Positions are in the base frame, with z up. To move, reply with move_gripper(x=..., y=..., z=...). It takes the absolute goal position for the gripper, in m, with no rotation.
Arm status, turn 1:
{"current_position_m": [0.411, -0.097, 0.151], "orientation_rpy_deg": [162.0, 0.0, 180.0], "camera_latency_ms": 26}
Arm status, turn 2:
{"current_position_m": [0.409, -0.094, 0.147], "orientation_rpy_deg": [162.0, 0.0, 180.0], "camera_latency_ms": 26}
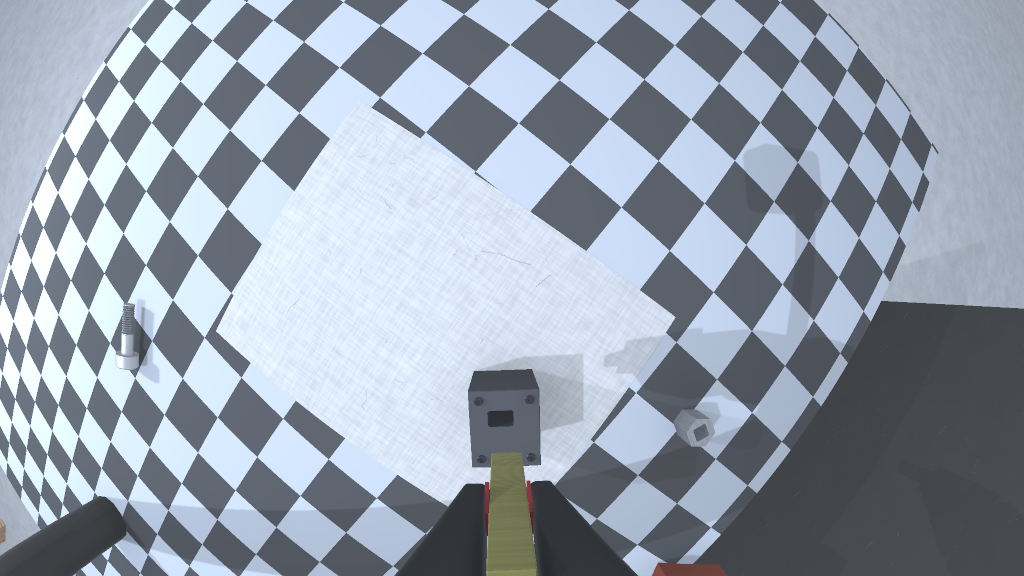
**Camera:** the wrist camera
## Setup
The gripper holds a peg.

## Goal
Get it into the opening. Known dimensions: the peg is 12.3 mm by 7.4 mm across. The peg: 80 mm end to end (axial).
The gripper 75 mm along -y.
move_gripper(x=0.409, y=-0.169, z=0.147)
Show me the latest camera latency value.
26 ms
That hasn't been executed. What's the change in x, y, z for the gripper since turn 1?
[-0.002, 0.003, -0.004]
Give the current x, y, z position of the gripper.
[0.409, -0.094, 0.147]
